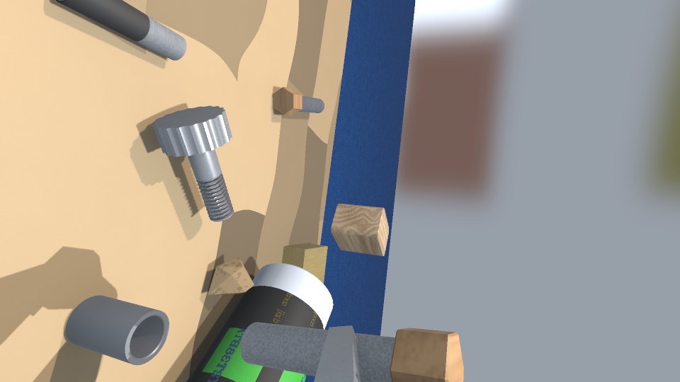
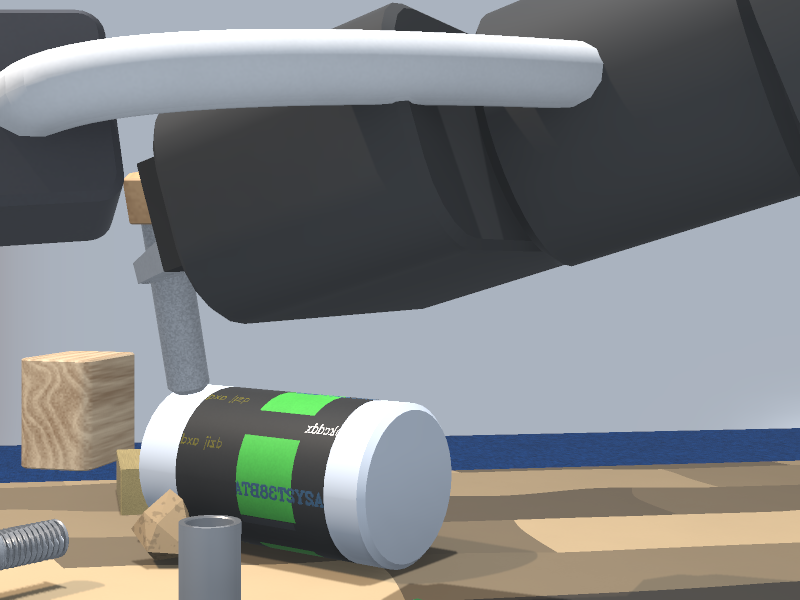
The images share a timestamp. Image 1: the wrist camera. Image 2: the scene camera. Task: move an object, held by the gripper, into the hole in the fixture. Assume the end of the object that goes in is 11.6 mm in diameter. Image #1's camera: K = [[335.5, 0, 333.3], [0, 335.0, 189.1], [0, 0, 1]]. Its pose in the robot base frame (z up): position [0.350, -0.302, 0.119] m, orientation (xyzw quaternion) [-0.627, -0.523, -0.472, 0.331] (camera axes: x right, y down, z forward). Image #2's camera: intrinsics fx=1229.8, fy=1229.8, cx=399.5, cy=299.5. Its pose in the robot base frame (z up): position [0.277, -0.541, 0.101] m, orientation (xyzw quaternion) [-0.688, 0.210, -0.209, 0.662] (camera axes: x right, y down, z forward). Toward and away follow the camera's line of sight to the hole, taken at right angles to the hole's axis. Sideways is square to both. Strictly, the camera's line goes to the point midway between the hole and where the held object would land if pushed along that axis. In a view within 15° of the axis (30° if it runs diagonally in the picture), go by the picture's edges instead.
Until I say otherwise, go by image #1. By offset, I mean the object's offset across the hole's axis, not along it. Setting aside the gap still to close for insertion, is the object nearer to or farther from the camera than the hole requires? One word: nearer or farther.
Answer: farther

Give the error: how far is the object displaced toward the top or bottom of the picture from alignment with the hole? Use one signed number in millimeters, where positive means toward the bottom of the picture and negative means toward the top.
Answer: -6.5 mm

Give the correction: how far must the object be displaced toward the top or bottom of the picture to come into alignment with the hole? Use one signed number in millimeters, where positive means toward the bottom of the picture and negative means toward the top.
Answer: +6.5 mm

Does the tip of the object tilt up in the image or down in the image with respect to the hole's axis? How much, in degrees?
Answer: down, 3.9°

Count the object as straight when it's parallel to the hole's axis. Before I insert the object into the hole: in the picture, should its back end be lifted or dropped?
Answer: Dropped

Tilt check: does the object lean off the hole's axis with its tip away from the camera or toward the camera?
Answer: away

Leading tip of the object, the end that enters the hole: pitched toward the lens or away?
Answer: Away
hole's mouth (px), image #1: (148, 337)
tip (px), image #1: (250, 341)
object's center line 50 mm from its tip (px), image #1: (407, 365)
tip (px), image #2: (189, 389)
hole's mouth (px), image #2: (210, 521)
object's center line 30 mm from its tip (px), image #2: (173, 285)
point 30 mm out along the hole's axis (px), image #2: (210, 413)
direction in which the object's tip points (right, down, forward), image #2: [0.10, 0.96, 0.26]
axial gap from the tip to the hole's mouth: 36.2 mm
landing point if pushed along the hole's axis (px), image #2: (189, 519)
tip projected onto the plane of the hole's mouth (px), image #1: (160, 317)
